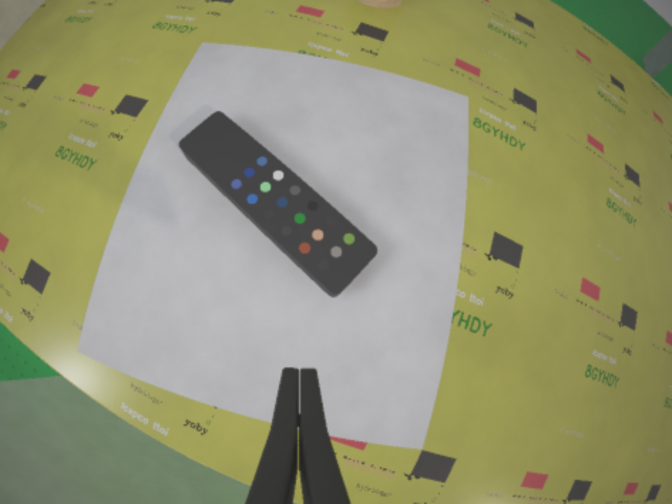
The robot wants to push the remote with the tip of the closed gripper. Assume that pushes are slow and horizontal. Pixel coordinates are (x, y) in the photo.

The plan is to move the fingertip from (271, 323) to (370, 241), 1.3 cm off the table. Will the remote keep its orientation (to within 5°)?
No

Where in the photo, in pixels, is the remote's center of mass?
(270, 195)
